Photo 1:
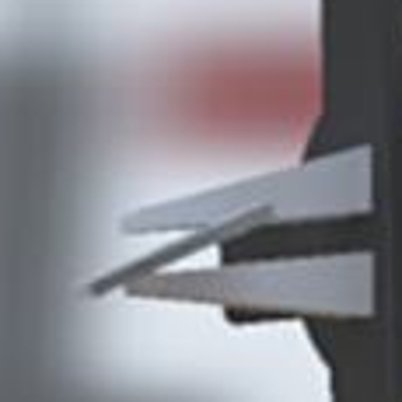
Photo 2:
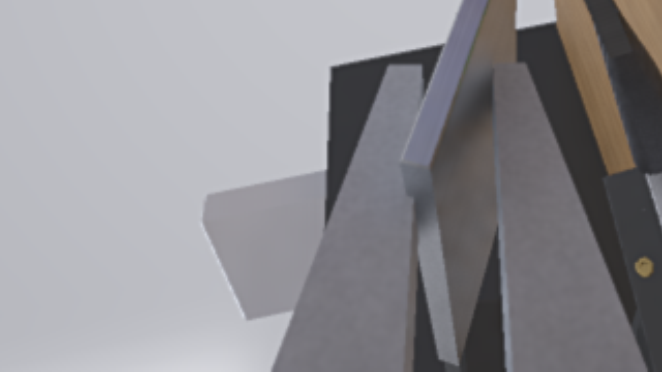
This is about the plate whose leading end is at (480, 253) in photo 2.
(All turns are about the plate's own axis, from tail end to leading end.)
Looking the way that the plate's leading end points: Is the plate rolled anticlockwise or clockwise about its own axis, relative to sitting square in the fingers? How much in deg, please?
clockwise, 18°

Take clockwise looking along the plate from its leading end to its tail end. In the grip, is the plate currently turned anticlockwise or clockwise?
anticlockwise

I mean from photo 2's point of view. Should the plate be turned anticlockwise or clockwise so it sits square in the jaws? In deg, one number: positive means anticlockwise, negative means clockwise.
18

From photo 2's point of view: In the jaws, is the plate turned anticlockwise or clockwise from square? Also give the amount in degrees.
clockwise, 18°
